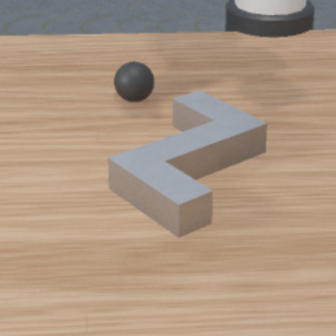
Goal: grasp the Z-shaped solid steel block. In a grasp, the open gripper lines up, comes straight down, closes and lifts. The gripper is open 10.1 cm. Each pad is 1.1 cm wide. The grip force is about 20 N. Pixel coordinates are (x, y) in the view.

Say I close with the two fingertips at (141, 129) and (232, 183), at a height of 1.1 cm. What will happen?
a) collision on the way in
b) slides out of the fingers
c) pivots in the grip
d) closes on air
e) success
e
